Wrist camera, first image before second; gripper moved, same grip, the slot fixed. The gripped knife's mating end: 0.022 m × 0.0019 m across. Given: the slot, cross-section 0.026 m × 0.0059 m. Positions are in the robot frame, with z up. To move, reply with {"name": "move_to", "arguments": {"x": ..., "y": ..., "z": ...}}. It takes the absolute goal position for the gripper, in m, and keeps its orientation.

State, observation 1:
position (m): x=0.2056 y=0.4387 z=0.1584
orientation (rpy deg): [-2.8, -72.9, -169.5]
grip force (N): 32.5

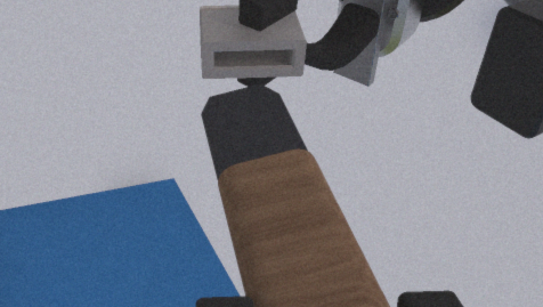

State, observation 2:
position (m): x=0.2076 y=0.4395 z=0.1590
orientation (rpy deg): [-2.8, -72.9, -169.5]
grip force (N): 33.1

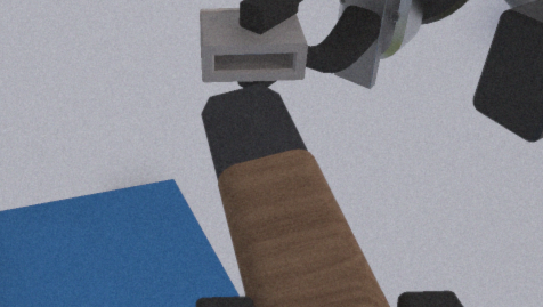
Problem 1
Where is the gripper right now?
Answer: x=0.2076 y=0.4395 z=0.1590

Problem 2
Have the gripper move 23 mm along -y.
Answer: {"name": "move_to", "arguments": {"x": 0.2076, "y": 0.4165, "z": 0.1590}}
